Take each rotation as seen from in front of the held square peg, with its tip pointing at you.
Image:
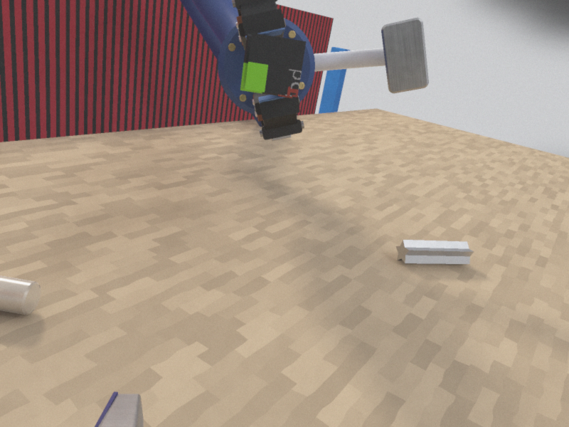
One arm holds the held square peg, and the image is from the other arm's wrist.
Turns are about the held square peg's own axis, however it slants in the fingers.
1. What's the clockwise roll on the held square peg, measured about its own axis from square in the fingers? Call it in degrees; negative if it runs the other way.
20
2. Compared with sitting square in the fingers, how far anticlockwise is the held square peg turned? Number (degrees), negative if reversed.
-20
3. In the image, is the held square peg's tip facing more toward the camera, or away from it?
Toward
